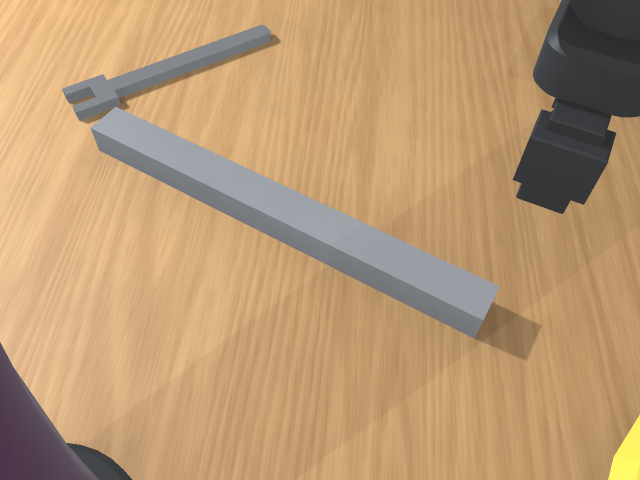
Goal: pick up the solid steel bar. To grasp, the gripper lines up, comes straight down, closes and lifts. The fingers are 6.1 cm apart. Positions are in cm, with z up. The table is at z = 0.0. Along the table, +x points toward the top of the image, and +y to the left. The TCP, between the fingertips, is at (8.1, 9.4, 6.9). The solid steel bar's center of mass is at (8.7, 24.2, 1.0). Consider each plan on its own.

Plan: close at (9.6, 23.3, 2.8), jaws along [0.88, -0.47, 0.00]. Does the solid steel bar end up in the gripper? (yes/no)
no

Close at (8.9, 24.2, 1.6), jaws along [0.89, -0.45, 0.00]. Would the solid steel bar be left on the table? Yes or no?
No

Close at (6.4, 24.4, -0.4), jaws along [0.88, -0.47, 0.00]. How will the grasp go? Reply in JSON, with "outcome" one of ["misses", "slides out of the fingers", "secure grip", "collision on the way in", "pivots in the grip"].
{"outcome": "collision on the way in"}

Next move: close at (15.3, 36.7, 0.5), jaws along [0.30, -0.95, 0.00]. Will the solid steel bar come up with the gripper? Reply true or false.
false

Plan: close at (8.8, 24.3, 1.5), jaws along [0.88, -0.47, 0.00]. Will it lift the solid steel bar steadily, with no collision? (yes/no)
yes

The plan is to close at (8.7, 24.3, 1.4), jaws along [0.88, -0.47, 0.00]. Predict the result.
It's held firmly, and lifts cleanly.

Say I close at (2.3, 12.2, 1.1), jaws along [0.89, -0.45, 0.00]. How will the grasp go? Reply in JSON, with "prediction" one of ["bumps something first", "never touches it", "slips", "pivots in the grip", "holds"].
{"prediction": "pivots in the grip"}

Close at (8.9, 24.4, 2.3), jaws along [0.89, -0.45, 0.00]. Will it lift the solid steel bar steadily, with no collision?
No

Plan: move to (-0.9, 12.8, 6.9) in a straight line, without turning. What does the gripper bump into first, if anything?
Nothing

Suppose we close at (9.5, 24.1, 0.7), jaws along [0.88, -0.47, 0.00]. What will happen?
It's held firmly, and lifts cleanly.

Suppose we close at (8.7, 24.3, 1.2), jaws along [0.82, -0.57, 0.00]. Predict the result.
It's held firmly, and lifts cleanly.

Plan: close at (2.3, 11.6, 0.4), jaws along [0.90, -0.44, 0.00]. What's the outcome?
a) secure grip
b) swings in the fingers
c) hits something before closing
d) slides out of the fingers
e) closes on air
b
